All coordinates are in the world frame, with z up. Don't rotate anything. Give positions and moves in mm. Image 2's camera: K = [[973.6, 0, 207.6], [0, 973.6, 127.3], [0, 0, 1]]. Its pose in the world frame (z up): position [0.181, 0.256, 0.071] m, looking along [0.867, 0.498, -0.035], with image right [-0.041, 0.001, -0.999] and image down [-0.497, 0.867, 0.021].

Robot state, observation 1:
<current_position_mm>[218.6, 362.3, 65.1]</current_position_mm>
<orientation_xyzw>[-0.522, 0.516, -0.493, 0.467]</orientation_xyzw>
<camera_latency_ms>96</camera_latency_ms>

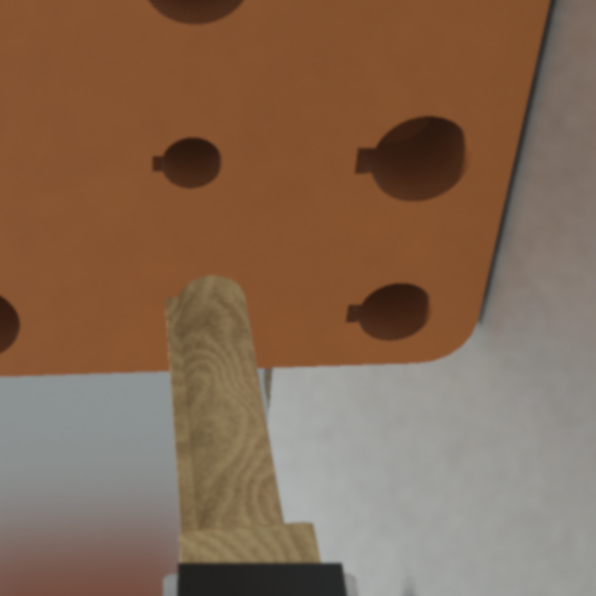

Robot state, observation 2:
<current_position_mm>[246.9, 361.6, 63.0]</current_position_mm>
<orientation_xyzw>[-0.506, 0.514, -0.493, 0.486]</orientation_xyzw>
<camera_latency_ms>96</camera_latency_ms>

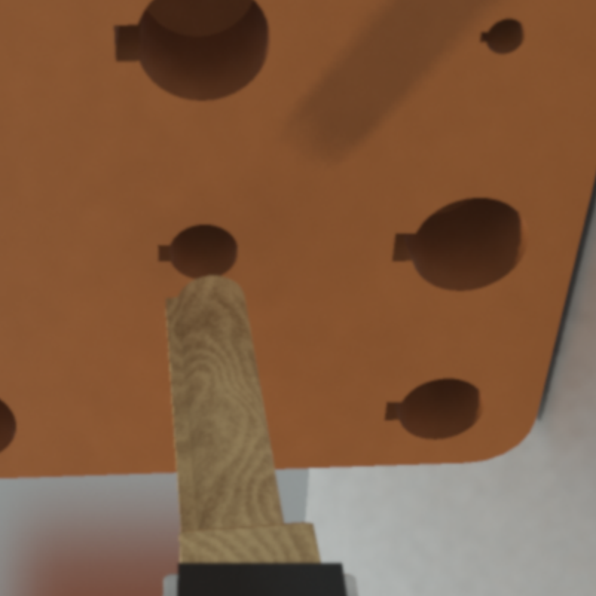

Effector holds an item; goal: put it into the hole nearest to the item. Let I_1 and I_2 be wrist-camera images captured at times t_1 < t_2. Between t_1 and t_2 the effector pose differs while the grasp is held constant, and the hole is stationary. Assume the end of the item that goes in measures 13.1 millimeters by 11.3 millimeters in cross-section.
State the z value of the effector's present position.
63.0
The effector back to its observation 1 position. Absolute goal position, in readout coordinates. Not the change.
[218.6, 362.3, 65.1]
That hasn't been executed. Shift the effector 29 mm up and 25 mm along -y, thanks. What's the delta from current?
[0.0, -25.0, 29.0]
